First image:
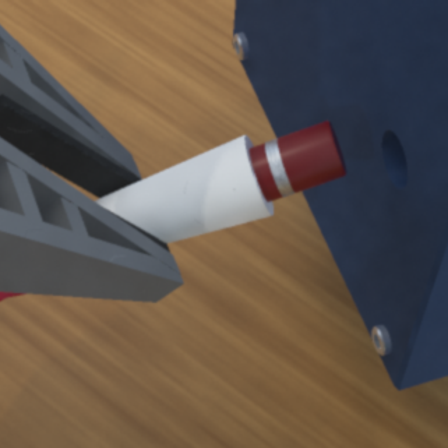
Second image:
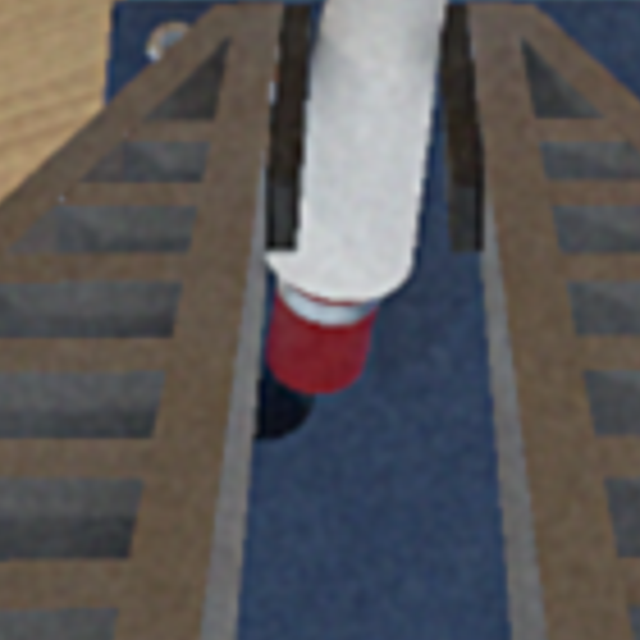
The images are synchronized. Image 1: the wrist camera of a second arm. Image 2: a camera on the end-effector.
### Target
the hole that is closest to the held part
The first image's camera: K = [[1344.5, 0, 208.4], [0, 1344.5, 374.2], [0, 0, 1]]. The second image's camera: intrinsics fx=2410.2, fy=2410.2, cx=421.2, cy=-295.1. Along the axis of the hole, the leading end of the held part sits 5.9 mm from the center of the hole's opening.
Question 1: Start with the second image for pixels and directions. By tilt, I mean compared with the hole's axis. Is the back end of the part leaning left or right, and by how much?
Right, 11°
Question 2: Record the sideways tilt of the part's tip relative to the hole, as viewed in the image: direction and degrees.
Left, 11°
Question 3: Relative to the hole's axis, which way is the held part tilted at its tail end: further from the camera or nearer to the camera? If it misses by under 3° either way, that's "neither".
further
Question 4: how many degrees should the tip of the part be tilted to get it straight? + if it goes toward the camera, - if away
-21°
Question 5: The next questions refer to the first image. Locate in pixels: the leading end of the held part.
(338, 147)
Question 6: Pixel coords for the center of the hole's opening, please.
(394, 159)
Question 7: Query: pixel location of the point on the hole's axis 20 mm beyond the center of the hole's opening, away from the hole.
(237, 201)
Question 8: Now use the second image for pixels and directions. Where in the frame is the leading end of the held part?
(314, 359)
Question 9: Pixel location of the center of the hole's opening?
(265, 393)
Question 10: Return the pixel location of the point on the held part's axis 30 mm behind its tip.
(385, 9)
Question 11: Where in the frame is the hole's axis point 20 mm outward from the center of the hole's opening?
(255, 259)
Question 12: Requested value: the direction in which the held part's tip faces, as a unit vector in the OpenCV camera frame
[-0.17, 0.88, 0.45]
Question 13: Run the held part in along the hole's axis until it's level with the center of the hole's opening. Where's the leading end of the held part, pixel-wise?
(315, 396)
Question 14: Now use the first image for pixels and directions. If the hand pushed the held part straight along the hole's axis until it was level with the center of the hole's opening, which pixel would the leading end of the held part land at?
(383, 135)
